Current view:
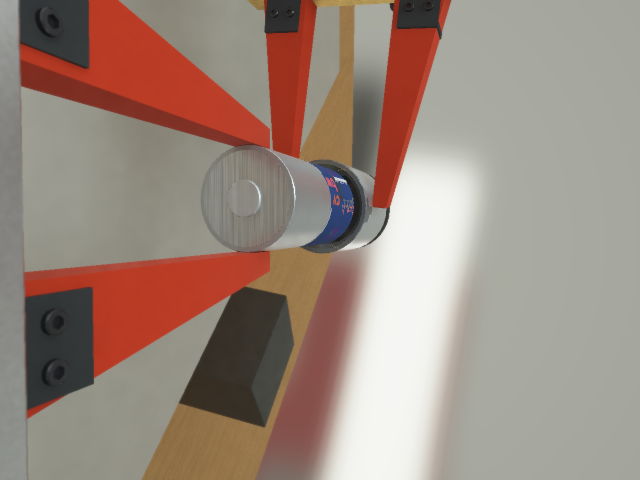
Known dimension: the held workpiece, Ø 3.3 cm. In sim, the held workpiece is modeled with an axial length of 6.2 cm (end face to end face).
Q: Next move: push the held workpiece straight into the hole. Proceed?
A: Yes. It's lined up and straight, so guide it straight in.
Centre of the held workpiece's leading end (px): [317, 206]
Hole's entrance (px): [321, 206]
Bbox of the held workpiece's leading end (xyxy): [282, 167, 353, 244]
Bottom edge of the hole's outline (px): [316, 245]
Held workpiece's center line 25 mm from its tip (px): [293, 203]
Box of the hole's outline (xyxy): [285, 167, 358, 245]
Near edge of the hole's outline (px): [358, 210]
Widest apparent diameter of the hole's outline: 78 px
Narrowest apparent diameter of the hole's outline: 73 px
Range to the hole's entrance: 20.6 cm
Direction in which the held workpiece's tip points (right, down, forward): [0.35, -0.03, 0.94]
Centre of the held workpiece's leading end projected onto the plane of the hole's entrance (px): [321, 206]
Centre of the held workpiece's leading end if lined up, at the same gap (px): [316, 206]
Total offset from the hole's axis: 0 mm
